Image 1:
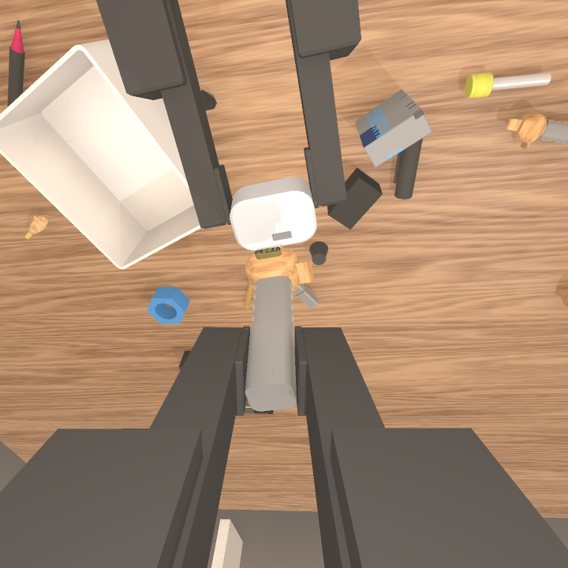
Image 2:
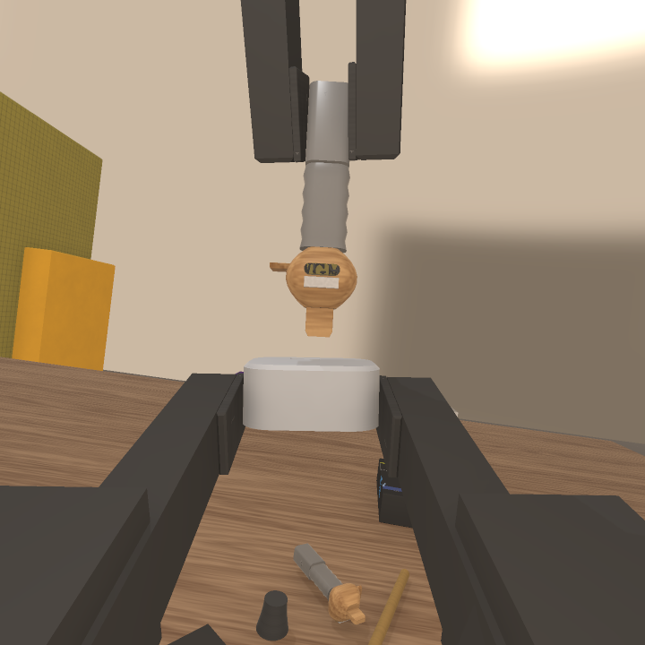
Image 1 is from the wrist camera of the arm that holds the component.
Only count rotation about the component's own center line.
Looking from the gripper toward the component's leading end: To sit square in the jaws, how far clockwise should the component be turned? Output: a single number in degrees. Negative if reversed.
12

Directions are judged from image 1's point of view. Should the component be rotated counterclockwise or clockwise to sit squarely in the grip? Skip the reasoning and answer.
Clockwise
